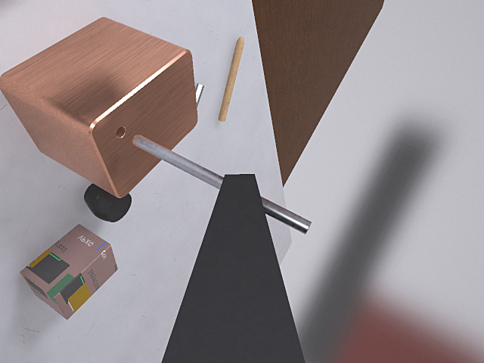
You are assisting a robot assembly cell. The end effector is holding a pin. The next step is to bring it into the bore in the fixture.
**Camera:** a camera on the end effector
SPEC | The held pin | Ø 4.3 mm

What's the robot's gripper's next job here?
It's lined up and straight, so push it straight in.
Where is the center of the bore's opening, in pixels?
(121, 132)
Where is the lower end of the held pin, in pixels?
(134, 138)
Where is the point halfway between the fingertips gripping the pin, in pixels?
(240, 183)
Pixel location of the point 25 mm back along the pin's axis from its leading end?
(190, 167)
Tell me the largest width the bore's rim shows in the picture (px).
12
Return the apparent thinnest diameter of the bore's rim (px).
8
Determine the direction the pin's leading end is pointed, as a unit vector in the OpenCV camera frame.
[-0.85, -0.43, 0.29]
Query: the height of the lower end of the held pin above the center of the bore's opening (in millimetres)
6.6
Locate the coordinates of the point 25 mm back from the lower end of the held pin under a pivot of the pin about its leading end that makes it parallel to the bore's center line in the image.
(190, 167)
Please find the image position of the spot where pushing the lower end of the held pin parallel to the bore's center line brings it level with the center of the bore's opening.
(120, 131)
